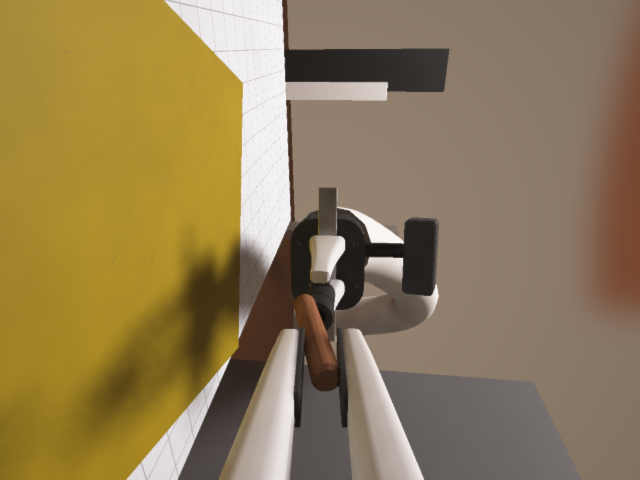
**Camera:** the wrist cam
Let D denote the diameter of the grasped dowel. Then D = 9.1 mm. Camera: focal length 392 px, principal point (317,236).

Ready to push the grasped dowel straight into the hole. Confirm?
Not yet. Swing the grasped dowel's back end 13° left, pivoting on its leading end. Shift the grasped dowel 7.2 mm right and 13.8 mm away from the camera. Then guide it straight in.

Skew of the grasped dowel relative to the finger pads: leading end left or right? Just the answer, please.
left
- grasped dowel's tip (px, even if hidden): (304,303)
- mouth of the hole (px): (316,318)
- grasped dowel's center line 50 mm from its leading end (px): (321,361)
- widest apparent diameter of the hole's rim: 19 px
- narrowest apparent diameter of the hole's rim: 18 px
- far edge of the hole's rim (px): (313,326)
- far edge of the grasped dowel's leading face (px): (302,309)
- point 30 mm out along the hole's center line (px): (310,344)
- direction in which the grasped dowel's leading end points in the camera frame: [-0.14, -0.20, 0.97]
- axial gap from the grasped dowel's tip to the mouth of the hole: 22.2 mm
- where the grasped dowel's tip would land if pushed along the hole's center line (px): (309,288)
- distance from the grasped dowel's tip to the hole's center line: 15.5 mm
